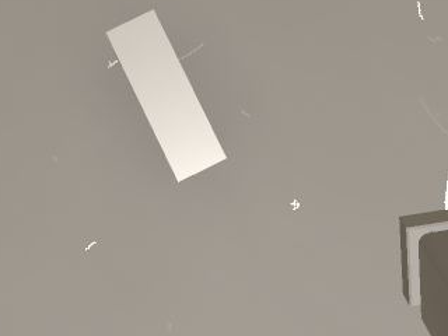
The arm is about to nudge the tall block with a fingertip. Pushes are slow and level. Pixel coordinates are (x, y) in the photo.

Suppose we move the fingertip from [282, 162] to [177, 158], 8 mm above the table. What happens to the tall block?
It slides, and turns clockwise by about 35° (seen from above).
